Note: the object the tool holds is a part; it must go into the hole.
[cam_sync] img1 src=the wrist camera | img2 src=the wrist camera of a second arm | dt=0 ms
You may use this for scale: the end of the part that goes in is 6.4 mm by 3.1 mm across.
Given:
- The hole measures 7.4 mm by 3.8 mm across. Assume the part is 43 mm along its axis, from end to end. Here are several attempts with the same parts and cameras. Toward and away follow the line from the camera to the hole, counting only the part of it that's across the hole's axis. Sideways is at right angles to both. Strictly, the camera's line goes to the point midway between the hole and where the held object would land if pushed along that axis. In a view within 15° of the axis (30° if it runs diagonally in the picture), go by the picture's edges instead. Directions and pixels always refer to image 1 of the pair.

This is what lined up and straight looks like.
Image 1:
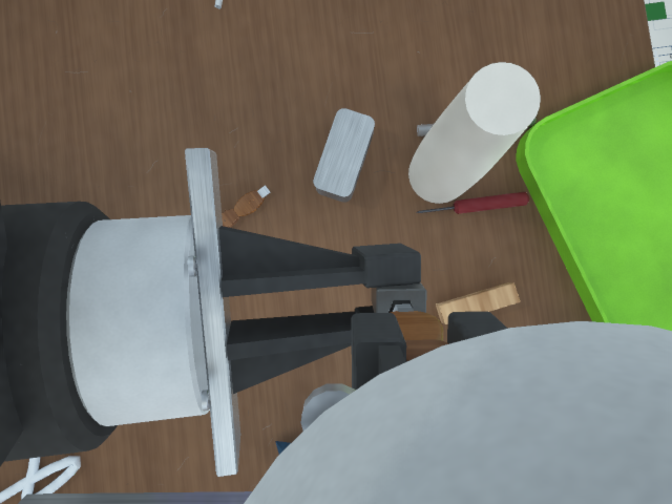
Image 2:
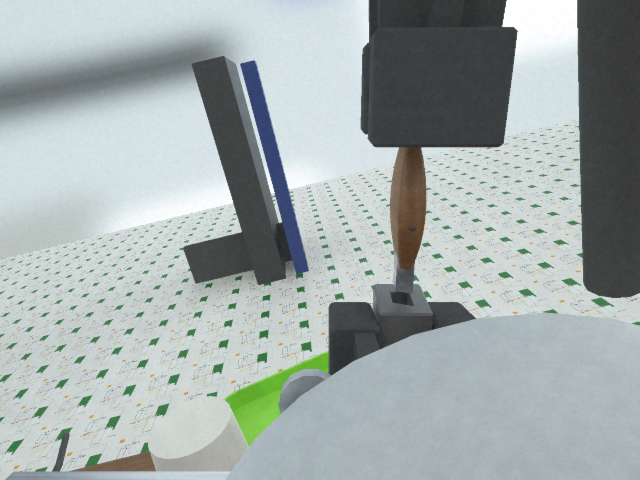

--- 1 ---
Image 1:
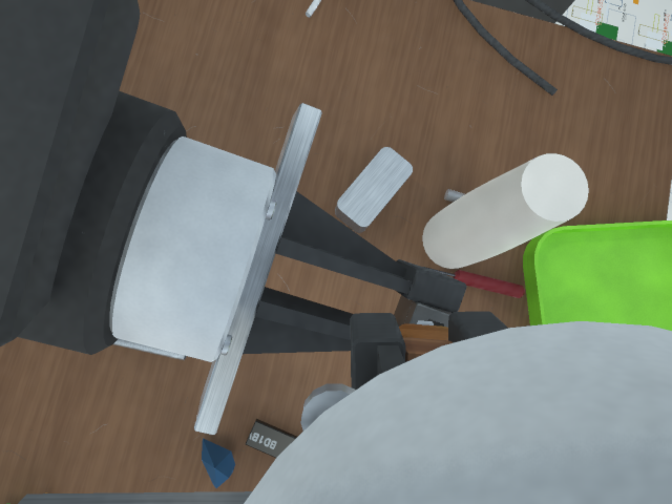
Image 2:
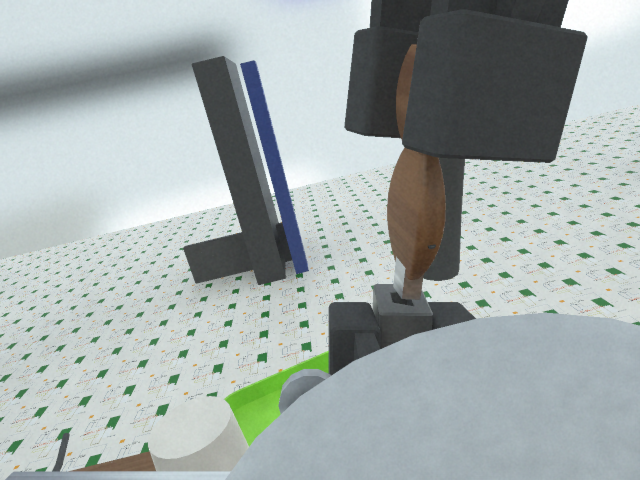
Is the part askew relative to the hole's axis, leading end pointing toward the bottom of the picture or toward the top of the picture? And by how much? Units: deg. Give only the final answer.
4 degrees down
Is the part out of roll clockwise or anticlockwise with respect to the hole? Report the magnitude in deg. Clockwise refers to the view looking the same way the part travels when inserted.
18 degrees anticlockwise
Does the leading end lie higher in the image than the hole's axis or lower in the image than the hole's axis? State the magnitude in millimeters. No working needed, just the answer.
1.2 mm higher
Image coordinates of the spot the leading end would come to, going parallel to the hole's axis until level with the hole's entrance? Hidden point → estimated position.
(422, 324)

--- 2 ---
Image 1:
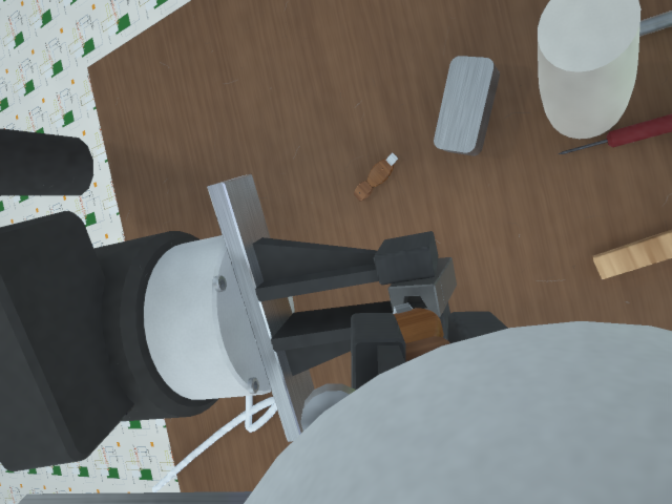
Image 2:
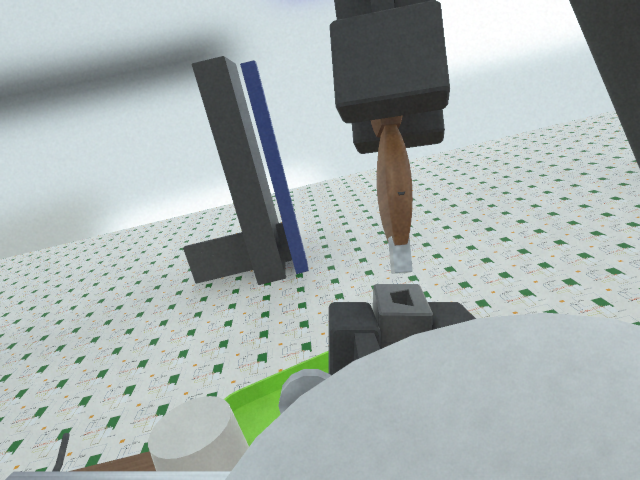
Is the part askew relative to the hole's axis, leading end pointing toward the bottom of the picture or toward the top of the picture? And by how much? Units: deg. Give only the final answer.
10 degrees down
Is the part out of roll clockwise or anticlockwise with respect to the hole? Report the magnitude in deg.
3 degrees anticlockwise
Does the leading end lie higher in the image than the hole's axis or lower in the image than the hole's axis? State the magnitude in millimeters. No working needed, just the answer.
0.2 mm higher
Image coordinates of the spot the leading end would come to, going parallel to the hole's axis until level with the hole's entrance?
(408, 301)

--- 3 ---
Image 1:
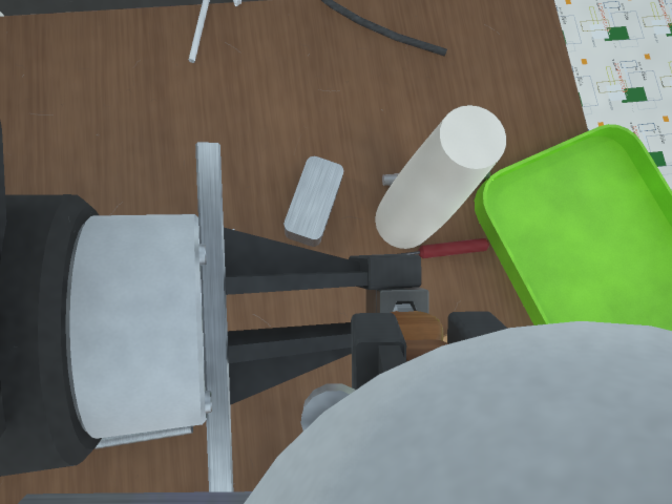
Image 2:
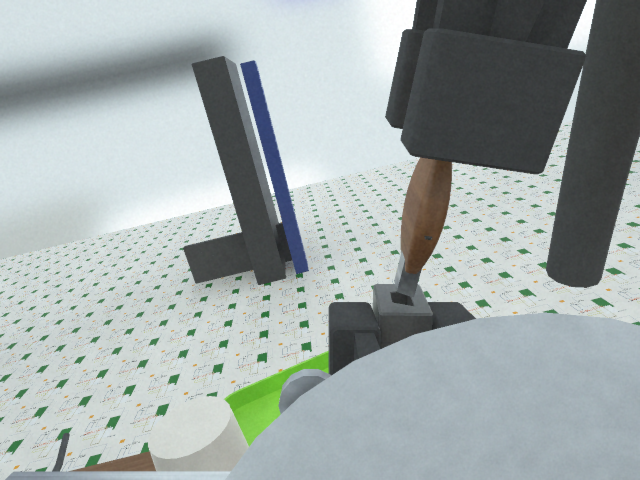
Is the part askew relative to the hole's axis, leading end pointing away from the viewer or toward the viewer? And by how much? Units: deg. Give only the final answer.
1 degree away
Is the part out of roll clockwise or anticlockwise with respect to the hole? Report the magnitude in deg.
1 degree anticlockwise
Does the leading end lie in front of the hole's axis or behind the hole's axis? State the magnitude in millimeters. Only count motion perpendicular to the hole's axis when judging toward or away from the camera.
1.1 mm in front
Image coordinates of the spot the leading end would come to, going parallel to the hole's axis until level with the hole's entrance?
(400, 308)
